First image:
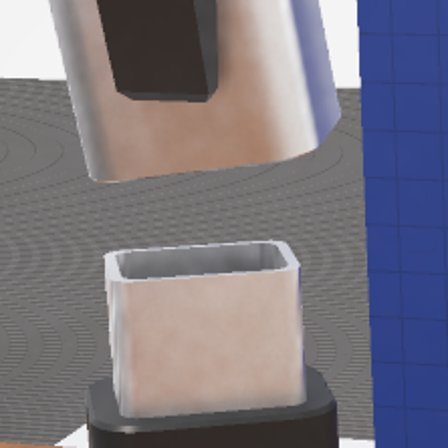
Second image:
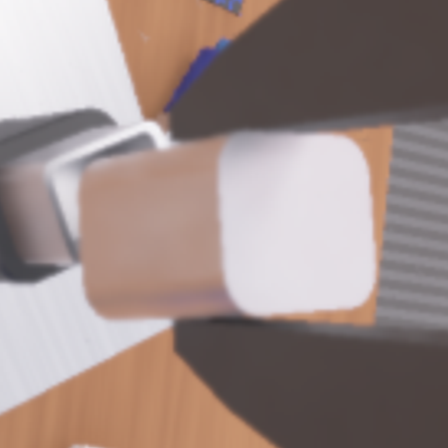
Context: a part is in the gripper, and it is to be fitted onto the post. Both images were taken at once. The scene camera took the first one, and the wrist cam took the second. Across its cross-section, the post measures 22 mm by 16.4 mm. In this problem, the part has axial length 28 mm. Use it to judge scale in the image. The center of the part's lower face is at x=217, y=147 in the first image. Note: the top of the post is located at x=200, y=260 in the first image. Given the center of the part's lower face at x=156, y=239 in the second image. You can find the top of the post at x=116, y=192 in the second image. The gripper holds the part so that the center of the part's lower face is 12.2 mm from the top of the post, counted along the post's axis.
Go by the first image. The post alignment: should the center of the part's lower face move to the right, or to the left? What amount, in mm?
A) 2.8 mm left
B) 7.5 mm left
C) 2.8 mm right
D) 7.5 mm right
A

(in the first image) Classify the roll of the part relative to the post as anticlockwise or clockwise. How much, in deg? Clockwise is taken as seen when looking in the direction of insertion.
clockwise, 20.0°

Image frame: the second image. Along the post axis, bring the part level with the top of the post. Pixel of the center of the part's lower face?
x=111, y=238

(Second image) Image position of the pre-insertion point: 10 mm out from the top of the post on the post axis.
x=152, y=191

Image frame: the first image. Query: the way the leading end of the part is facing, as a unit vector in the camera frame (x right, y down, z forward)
[0.16, 0.91, 0.37]

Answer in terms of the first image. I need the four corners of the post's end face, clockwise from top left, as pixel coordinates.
x=102, y=251, x=284, y=239, x=303, y=269, x=111, y=283

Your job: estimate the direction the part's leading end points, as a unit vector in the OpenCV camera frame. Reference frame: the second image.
[-0.67, 0.08, 0.74]

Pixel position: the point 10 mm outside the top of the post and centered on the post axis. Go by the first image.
x=195, y=177

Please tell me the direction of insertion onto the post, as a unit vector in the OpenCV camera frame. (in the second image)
[-0.57, 0.00, 0.82]

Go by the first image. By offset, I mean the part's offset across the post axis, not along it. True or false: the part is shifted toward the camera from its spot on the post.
False

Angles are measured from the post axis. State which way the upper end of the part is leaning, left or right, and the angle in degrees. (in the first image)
Left, 8.4 degrees

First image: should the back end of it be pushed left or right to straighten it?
right

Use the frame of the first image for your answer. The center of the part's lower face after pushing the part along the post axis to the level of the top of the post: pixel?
x=223, y=247

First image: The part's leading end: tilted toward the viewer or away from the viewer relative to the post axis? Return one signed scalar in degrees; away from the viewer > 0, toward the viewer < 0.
2.7

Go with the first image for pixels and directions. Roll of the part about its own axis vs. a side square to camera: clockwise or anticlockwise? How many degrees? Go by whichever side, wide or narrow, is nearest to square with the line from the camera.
clockwise, 16.4°

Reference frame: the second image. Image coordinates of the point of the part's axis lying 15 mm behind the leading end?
x=229, y=230
